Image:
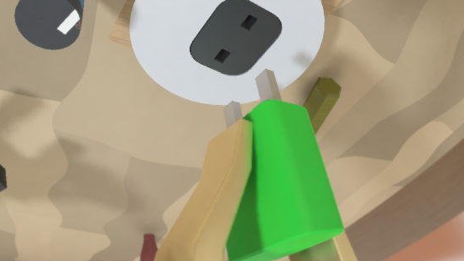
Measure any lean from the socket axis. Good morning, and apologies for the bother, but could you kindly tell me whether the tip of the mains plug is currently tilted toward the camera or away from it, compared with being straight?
Toward
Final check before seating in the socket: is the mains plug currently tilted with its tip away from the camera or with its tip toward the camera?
It is tilted with its tip 10.5° toward the camera.
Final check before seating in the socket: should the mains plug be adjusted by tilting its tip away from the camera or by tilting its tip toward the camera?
It should be adjusted by tilting its tip 10.5° away from the camera.
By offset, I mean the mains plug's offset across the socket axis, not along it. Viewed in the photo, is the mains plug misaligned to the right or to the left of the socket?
Right
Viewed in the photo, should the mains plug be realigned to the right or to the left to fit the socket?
Left
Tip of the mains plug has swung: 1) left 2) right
1
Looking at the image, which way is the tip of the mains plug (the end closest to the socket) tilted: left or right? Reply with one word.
left
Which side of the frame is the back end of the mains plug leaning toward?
Right
